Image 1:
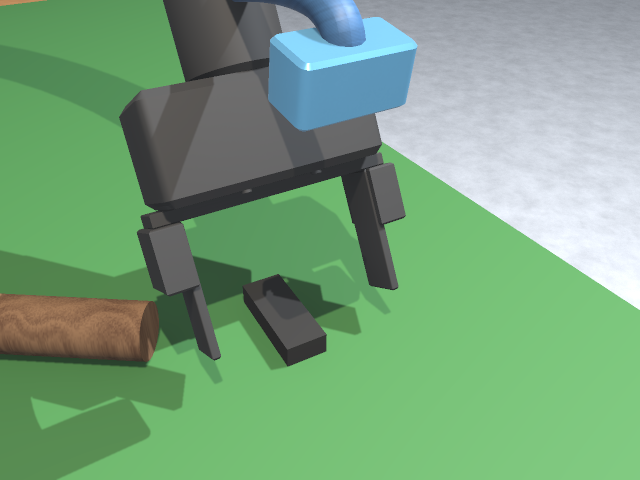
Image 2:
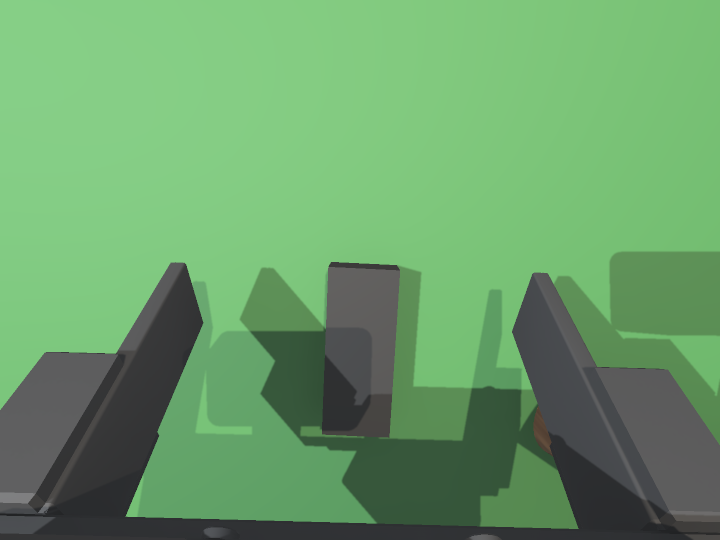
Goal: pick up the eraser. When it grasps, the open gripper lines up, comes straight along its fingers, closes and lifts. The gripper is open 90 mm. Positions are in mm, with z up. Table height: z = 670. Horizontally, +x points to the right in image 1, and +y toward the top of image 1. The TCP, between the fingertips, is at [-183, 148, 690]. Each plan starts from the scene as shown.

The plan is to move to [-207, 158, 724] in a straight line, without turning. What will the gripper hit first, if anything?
Nothing

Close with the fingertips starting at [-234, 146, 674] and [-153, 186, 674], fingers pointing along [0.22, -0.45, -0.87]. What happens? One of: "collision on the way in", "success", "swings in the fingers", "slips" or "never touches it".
collision on the way in

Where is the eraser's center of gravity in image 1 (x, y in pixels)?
[282, 317]

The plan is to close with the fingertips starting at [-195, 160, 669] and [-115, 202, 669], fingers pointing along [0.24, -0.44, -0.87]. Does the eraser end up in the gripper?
No

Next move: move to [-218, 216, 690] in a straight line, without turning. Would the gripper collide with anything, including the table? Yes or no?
No

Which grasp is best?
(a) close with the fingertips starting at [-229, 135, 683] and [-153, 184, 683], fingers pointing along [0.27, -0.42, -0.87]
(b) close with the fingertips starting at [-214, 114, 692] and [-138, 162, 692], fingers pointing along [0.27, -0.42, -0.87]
(a)

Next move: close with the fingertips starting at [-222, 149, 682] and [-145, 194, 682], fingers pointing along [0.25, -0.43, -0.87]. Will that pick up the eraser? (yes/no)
yes

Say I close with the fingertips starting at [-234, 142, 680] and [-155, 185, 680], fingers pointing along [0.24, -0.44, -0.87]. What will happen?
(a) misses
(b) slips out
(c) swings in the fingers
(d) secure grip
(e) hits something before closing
d

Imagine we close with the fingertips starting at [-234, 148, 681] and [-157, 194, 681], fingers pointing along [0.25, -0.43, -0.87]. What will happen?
It's held firmly, and lifts cleanly.

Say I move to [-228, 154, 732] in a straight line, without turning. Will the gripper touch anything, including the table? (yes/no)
no

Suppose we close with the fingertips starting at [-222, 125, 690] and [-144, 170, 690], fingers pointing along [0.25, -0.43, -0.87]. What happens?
The fingers miss it, and close on air.
